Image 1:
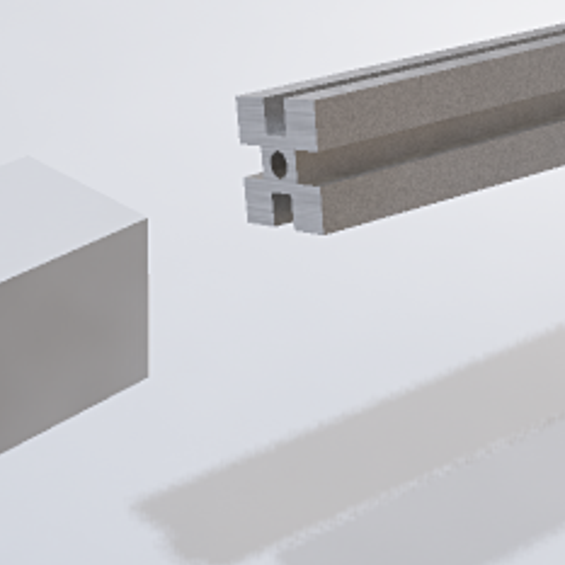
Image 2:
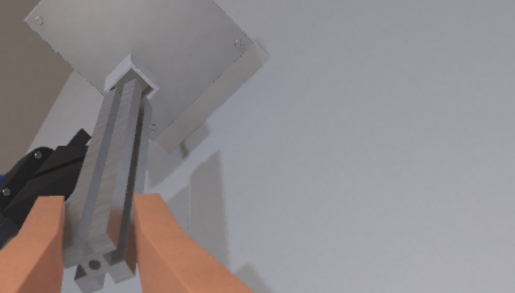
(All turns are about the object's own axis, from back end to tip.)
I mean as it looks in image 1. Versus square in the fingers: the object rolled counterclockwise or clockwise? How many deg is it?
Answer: Clockwise, 28.7 deg
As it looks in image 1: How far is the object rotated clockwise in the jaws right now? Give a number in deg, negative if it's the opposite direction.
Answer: 28.7
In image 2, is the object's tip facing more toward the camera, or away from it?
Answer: Away
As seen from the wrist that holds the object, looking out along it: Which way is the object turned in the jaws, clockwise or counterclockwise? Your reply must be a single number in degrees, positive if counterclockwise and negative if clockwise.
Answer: 28.7
